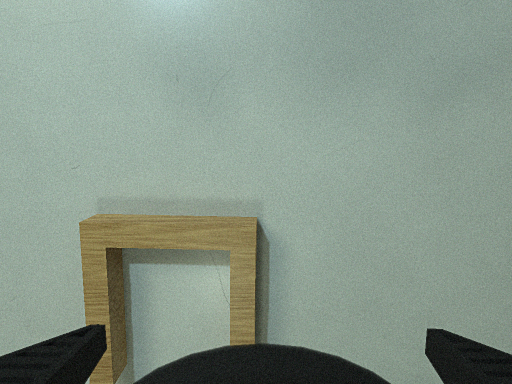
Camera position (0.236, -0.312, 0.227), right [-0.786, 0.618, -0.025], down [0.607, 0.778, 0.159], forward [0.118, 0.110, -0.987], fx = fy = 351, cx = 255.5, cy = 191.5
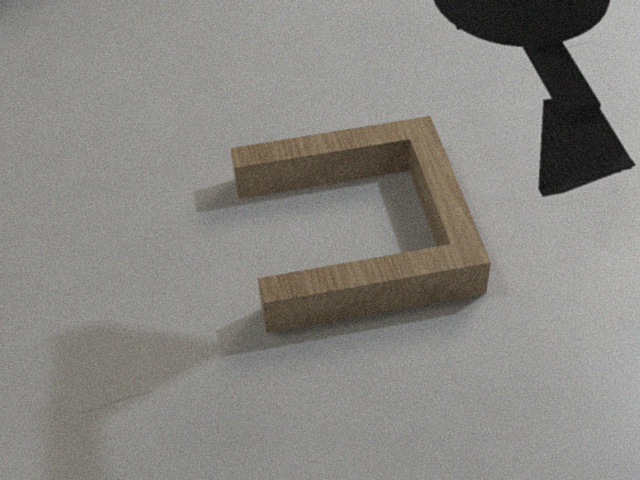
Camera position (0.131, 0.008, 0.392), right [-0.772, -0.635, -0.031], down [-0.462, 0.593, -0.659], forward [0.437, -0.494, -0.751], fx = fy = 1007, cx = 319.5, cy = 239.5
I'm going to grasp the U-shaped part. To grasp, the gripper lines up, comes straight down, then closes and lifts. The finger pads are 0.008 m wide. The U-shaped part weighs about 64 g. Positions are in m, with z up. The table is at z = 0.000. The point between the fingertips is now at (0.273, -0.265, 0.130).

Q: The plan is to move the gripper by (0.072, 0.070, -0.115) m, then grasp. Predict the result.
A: It's held firmly, and lifts cleanly.

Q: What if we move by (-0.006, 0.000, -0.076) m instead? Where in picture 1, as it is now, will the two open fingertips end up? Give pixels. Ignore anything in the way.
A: (180, 246) and (368, 248)

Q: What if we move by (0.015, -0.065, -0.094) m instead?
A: (83, 169) and (256, 169)

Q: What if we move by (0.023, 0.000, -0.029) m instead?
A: (96, 326) and (341, 330)

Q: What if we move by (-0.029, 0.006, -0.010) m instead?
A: (196, 283) and (498, 286)

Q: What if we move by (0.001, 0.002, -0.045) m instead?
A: (153, 283) and (377, 285)
